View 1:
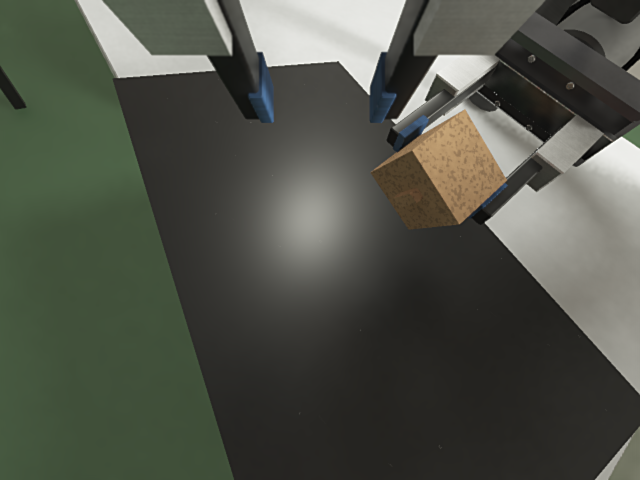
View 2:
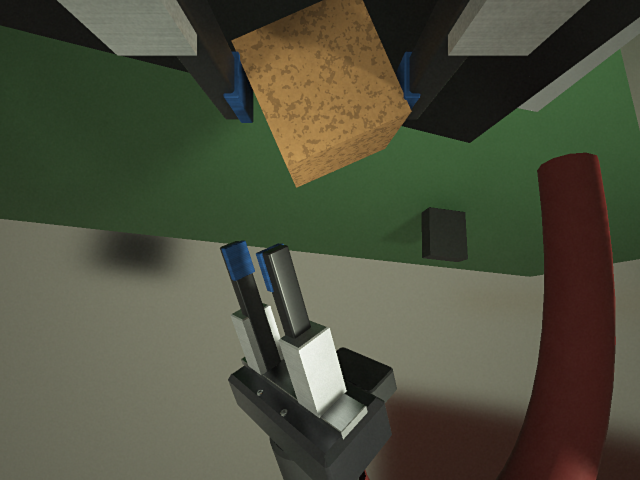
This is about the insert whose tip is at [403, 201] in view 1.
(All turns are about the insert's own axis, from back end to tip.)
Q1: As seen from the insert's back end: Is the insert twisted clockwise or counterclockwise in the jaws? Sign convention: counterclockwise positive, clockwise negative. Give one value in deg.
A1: 24
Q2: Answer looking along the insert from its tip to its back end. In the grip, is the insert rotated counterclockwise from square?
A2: No
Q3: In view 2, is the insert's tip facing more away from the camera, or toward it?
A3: Away
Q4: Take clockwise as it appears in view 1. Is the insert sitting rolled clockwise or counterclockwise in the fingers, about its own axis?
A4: Clockwise
